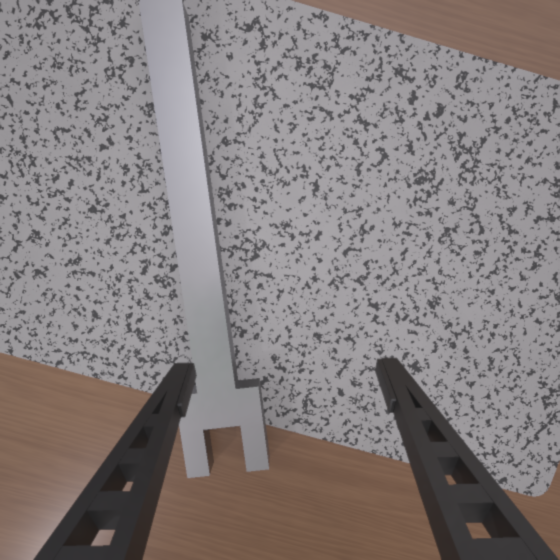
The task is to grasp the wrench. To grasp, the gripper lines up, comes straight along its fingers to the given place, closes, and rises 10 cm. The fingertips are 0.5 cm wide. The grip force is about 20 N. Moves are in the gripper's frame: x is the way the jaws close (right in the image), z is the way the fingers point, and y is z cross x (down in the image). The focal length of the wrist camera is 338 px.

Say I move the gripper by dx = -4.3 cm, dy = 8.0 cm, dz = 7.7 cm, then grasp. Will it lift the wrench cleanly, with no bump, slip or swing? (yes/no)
no

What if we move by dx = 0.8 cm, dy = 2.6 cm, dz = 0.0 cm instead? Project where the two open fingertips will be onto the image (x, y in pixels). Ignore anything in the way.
(231, 425) and (389, 421)

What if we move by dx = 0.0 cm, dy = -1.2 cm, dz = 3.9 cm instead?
(212, 269) and (353, 265)

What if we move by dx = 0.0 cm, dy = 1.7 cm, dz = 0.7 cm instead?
(208, 389) and (365, 385)

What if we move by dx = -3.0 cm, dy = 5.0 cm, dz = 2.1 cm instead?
(153, 418) and (278, 415)

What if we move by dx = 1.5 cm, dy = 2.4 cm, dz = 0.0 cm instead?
(252, 419) and (413, 416)

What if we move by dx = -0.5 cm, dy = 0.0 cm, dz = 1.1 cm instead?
(185, 344) and (350, 340)

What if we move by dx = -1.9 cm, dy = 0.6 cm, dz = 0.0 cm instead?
(136, 384) and (310, 380)

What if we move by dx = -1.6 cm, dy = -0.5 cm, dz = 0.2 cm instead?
(138, 353) and (320, 349)
